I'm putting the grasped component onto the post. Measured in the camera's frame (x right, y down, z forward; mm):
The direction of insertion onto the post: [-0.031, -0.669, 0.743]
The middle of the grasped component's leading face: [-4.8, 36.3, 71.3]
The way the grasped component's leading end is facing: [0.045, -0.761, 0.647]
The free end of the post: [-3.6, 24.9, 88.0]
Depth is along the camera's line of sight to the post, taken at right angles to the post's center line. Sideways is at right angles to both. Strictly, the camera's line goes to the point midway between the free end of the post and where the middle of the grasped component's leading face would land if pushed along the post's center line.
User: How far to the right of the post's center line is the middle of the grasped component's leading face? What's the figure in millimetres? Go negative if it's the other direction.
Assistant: -2.0
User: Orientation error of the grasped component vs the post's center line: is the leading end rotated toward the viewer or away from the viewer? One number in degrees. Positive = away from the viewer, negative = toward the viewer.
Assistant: -8
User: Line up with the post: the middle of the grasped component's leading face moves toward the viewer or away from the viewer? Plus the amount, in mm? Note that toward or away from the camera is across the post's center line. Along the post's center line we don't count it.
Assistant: away, 2.7 mm
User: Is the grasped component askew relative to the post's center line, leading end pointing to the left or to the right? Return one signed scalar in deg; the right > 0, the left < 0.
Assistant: 4
